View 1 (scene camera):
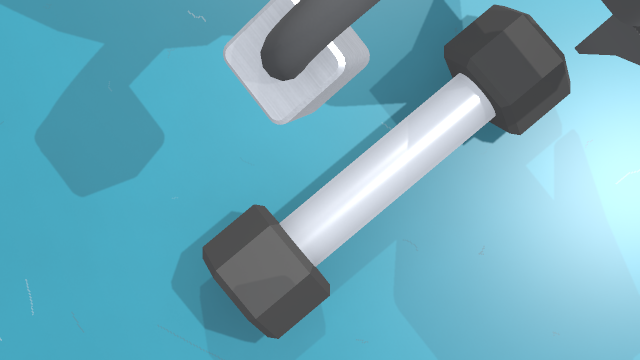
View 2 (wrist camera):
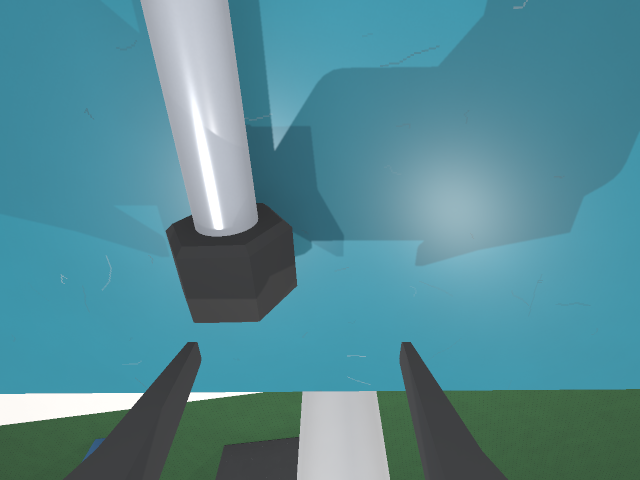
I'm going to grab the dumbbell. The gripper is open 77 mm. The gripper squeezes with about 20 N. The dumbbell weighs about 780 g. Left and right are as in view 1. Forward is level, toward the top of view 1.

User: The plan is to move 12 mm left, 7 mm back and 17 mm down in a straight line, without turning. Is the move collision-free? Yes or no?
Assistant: No
